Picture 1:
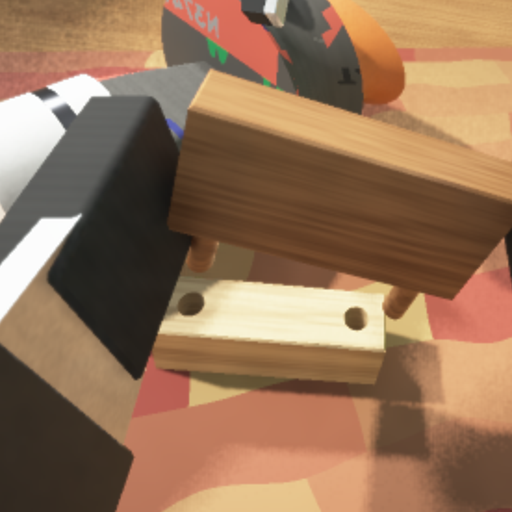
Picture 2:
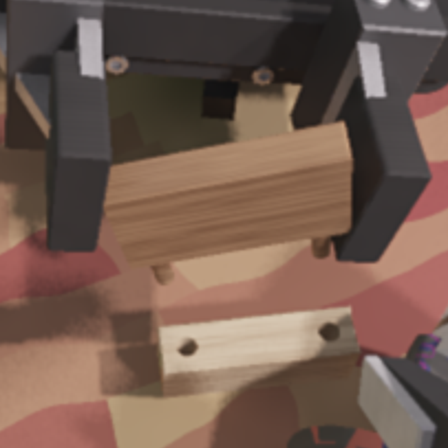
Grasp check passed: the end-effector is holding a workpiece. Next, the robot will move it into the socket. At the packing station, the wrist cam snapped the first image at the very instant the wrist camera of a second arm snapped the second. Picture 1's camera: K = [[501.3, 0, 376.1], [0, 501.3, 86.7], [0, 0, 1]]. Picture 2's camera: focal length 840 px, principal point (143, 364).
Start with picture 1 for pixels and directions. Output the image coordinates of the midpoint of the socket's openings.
(275, 311)
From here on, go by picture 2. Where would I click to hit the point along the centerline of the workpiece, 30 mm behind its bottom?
(224, 181)
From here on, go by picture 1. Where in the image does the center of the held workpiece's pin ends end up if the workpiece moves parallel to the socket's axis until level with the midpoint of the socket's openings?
(291, 349)
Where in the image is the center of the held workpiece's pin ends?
(298, 287)
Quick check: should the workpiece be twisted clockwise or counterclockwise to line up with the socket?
counterclockwise
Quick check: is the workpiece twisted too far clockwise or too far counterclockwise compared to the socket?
clockwise
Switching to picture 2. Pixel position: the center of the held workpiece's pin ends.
(242, 265)
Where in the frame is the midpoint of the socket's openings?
(258, 339)
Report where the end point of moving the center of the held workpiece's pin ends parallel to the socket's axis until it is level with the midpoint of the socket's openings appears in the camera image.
(234, 313)
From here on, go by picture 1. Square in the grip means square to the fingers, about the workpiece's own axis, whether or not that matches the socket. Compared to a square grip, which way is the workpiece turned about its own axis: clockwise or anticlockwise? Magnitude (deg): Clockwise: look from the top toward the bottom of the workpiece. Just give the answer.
anticlockwise, 1°
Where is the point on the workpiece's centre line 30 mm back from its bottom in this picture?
(357, 165)
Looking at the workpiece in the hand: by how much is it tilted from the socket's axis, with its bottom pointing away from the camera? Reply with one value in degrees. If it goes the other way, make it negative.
1
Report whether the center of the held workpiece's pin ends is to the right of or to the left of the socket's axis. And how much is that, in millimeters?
right, 3.9 mm
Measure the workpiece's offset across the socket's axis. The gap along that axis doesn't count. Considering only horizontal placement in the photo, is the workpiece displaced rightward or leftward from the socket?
It's displaced rightward.
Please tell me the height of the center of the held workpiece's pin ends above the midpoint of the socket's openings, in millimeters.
21.1 mm
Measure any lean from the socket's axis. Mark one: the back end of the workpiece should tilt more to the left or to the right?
left
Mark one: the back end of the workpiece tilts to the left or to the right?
right
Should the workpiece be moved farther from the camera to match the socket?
Yes
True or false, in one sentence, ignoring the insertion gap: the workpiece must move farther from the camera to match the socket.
True, it must move farther from the camera.
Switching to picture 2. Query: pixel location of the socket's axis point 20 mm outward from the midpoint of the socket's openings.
(267, 295)
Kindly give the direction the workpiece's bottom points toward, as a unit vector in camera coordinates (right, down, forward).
[0.21, 0.40, 0.89]
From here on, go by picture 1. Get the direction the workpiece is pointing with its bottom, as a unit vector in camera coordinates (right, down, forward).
[-0.34, 0.76, 0.56]
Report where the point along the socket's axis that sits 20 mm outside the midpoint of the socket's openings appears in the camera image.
(279, 251)
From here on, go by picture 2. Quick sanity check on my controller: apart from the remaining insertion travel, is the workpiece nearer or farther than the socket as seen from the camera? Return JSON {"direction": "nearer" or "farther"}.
{"direction": "farther"}
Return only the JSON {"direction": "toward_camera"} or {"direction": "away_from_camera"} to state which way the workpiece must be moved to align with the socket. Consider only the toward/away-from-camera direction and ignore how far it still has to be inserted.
{"direction": "toward_camera"}
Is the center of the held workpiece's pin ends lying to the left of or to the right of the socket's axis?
left
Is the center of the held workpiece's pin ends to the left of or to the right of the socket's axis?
left
